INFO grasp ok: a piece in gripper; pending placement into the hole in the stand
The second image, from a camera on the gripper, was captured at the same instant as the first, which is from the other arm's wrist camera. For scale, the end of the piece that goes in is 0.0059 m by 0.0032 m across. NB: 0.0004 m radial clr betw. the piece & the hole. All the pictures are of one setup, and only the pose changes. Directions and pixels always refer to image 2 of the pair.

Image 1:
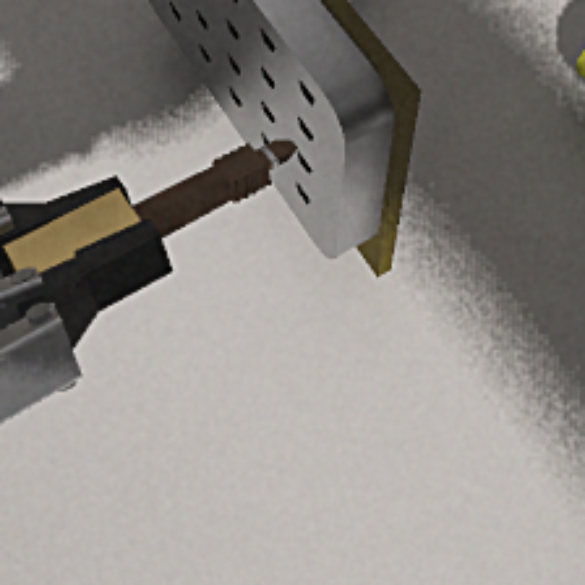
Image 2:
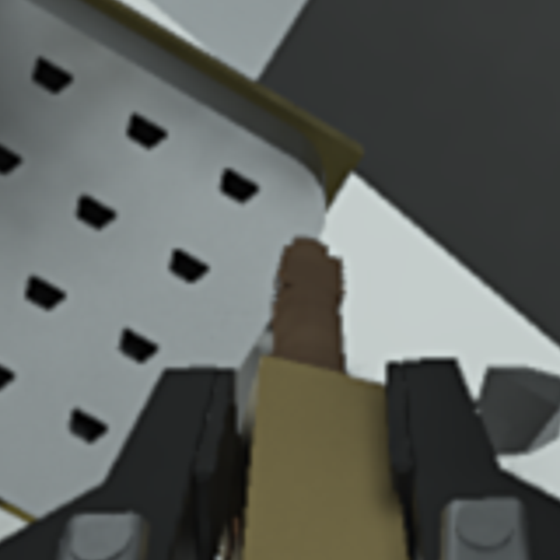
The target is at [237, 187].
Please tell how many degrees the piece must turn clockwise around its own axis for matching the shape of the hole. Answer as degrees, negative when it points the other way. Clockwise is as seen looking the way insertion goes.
17
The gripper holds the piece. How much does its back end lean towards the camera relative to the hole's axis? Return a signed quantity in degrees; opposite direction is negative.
0
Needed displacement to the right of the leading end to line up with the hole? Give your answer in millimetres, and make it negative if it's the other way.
-12.1
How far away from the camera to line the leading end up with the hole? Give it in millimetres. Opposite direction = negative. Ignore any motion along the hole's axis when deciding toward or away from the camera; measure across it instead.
-2.8

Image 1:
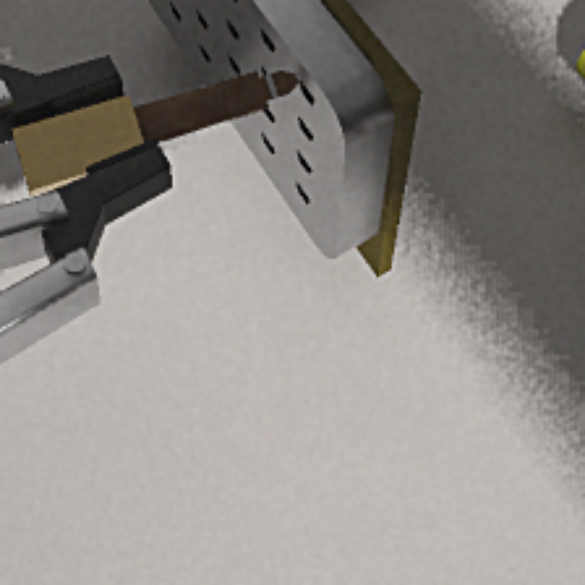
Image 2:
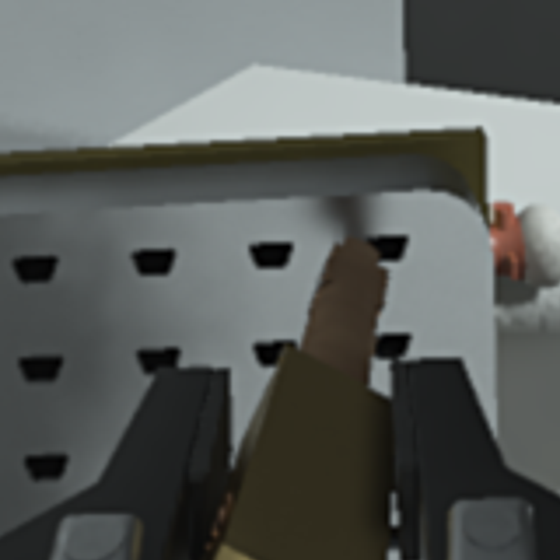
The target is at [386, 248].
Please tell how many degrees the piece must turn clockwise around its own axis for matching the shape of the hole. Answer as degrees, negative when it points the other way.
-27
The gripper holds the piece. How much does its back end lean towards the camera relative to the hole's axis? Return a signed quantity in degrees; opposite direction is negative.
3
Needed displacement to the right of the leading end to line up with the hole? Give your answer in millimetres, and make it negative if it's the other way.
3.9
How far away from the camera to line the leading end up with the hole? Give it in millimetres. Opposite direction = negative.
1.6

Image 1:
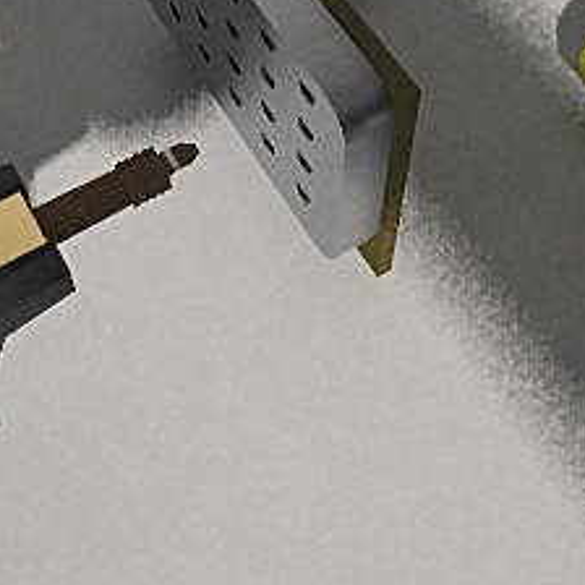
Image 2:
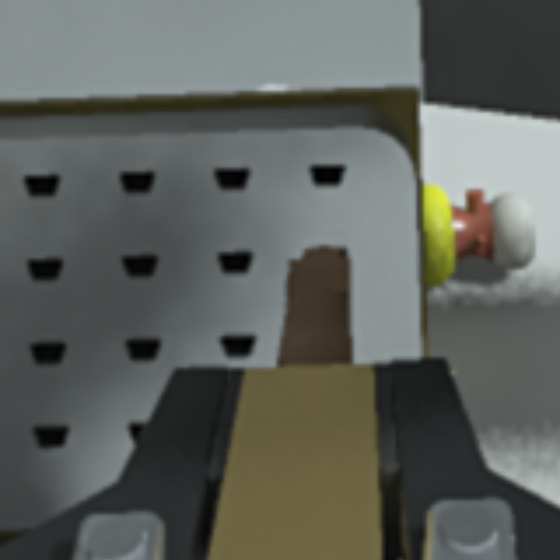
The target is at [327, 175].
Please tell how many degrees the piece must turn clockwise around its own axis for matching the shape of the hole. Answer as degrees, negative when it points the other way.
0
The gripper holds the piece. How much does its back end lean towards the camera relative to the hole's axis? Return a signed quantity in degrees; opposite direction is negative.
0
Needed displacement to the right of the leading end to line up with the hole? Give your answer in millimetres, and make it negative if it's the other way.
0.0
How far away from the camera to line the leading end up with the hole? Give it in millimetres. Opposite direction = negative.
0.0

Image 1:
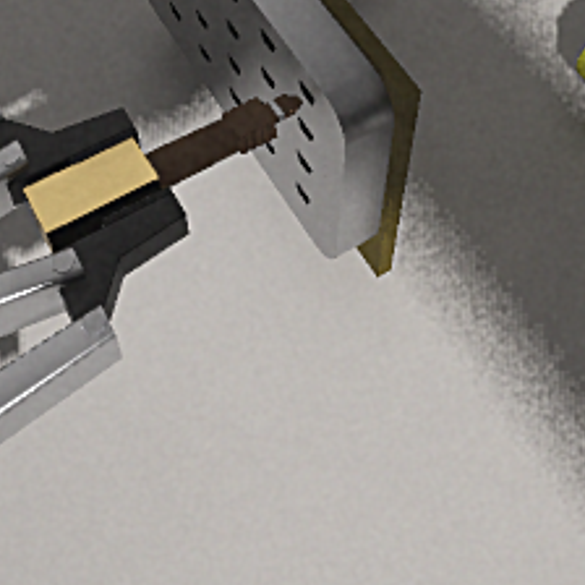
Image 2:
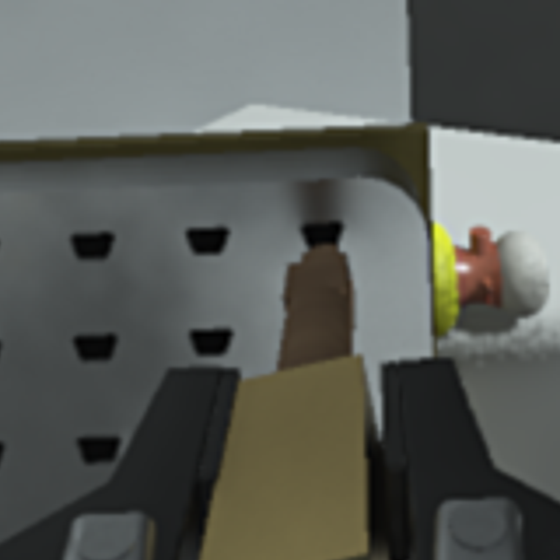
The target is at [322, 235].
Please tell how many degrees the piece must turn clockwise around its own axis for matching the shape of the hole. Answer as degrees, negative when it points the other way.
10
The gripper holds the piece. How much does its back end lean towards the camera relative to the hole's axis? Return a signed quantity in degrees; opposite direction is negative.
-1
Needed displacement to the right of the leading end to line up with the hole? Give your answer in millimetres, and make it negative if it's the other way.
-0.1
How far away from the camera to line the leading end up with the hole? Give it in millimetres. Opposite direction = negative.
-1.4
